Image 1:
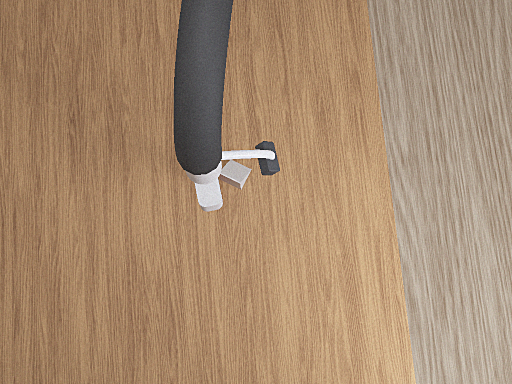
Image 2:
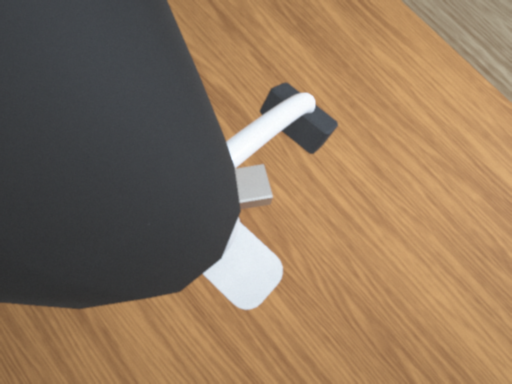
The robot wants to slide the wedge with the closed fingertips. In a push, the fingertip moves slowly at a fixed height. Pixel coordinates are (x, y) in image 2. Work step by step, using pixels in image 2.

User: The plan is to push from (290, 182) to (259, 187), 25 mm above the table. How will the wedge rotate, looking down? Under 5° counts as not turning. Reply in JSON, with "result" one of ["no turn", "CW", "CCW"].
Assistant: Center of mass: (247, 190)
Looking along the push, its line passes 1 mm left of the center of mass.
That leaves almost no lever to turn it.
Answer: {"result": "no turn"}
